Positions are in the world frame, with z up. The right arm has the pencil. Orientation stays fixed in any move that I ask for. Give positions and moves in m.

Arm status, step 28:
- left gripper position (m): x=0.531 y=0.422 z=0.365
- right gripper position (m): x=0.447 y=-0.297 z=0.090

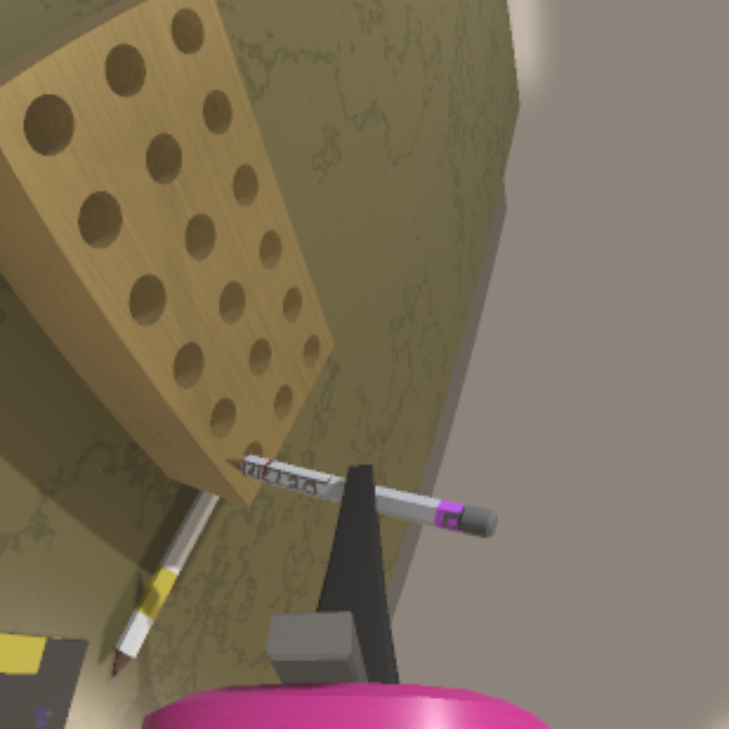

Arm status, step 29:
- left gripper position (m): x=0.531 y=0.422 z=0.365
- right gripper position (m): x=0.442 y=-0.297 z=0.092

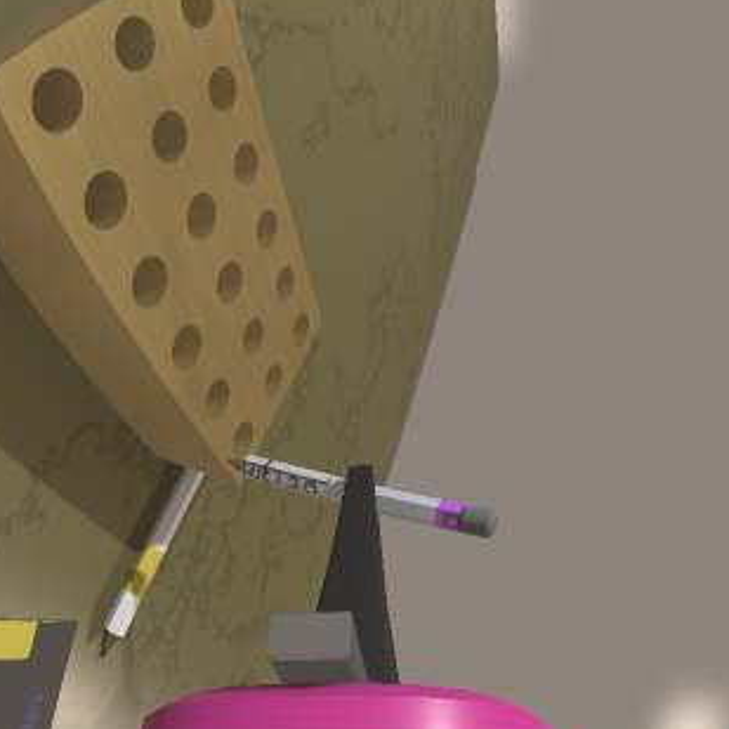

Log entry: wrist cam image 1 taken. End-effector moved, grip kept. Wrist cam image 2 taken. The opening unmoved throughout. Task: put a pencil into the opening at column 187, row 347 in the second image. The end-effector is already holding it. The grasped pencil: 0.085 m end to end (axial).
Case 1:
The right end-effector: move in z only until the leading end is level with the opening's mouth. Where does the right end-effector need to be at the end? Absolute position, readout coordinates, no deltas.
x=0.442 y=-0.297 z=0.086
